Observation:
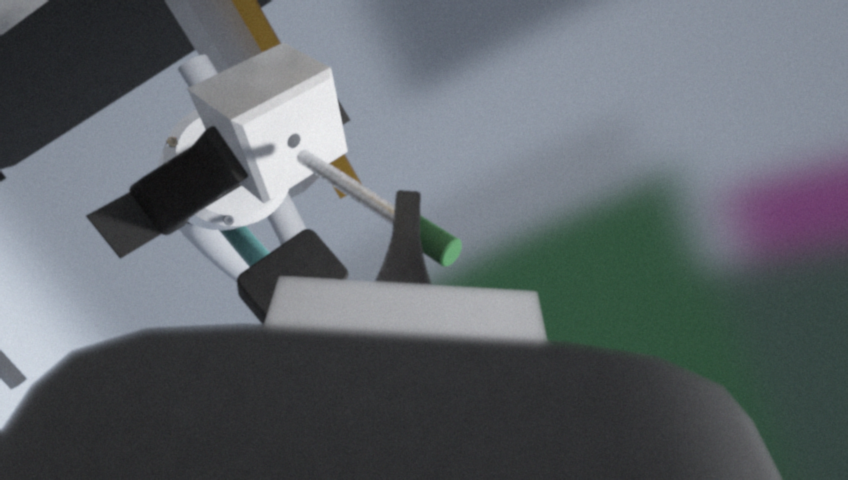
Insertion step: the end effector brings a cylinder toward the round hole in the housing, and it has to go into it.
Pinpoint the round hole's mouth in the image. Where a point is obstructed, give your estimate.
(293, 141)

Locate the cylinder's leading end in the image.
(302, 156)

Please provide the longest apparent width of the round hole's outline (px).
17

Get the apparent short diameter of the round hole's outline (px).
13

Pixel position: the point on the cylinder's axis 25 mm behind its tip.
(354, 189)

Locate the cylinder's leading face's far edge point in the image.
(307, 159)

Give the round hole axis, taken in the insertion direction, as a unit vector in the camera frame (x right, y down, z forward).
[-0.72, -0.50, 0.48]

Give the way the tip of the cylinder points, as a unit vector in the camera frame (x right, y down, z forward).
[-0.72, -0.47, 0.50]

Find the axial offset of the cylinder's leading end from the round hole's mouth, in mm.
8.8

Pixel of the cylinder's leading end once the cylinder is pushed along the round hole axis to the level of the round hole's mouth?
(285, 144)

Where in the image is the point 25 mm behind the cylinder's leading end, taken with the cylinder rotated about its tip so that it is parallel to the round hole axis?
(354, 192)

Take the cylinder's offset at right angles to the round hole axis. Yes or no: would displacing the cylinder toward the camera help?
No

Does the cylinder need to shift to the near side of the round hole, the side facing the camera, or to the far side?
far

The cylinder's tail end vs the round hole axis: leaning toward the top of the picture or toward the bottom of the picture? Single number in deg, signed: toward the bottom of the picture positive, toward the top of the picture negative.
-1

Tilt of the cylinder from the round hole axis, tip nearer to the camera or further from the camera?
Further
